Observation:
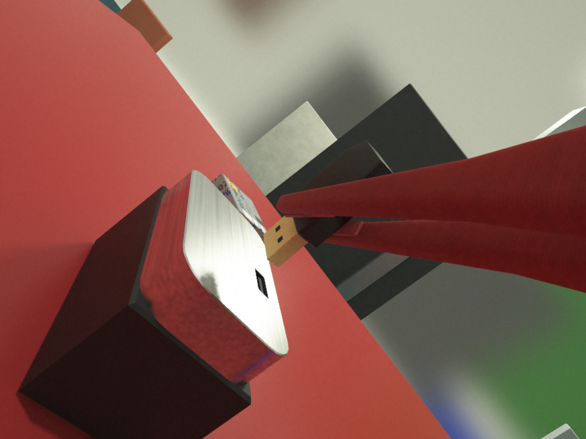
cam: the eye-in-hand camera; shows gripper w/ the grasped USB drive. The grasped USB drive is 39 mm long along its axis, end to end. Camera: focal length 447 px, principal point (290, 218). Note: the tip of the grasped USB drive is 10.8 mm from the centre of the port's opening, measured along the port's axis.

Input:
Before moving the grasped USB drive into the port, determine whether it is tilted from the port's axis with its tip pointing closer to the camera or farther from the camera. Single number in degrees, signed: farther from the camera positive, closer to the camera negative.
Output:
9
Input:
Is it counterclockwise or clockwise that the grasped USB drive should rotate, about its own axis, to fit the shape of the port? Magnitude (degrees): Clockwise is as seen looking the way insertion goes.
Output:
5° clockwise
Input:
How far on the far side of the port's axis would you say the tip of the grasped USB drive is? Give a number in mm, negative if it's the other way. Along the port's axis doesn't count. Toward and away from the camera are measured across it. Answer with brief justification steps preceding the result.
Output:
Tip at (270, 251), port at (261, 283)
Gap along the axis ≈ 10.8 mm
Pushed straight in, it lands at (240, 273)
Its miss has a component of 11.4 px closer to the camera
Scale that way ≈ 0.96 px/mm
Offset = 11.4 / 0.96 = 11.9 mm
Answer: -11.9
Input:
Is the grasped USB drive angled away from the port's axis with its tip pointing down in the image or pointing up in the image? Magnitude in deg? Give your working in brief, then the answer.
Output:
Tip at (270, 251)
30 mm back along its center line: (351, 180)
If it were straight, that would be at (356, 185)
The difference has a component of 6.5 px up in the image
At about 3.76 px/mm, that's 6.5 / 3.76 = 1.7 mm
Its back end leans asin(1.7 / 30) = 3° that way, so its tip points down in the image
Answer: 3° down
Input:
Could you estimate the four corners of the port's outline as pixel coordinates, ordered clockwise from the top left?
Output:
(254, 267), (264, 277), (268, 299), (258, 289)
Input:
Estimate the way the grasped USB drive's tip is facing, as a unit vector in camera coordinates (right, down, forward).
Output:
[-0.72, 0.63, 0.28]
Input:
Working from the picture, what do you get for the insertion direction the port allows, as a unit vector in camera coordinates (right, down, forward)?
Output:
[-0.79, 0.60, 0.13]
